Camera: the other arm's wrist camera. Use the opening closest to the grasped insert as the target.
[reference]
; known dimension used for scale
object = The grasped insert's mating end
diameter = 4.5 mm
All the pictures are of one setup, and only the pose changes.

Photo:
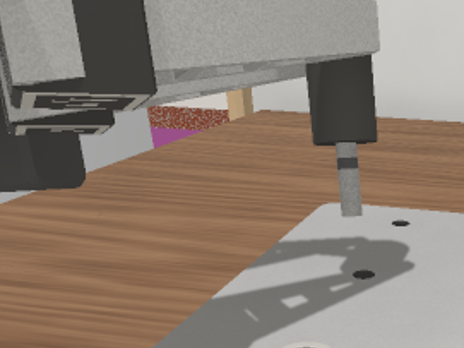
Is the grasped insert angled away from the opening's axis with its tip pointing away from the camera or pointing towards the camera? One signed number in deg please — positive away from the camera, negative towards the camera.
-15

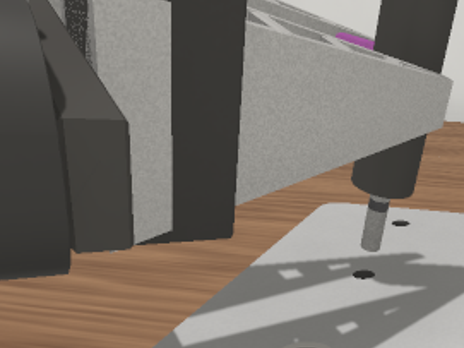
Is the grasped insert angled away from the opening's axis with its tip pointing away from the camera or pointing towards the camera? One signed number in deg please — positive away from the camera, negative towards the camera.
+7

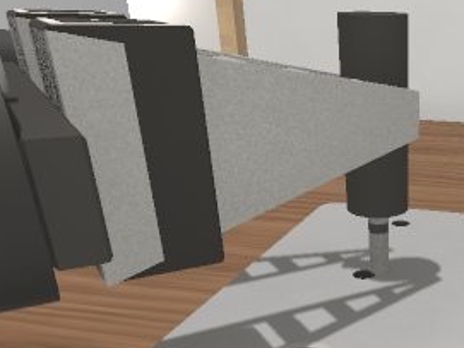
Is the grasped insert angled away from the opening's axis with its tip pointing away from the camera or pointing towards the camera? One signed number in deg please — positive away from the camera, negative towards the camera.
+1

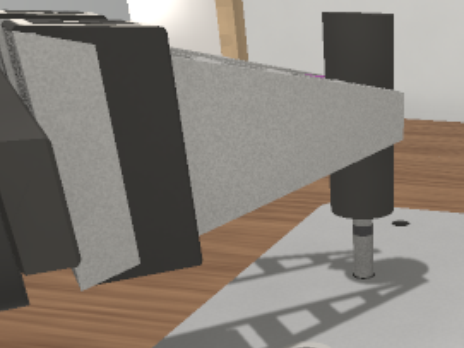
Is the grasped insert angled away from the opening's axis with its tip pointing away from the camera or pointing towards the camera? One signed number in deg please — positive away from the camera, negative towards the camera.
0
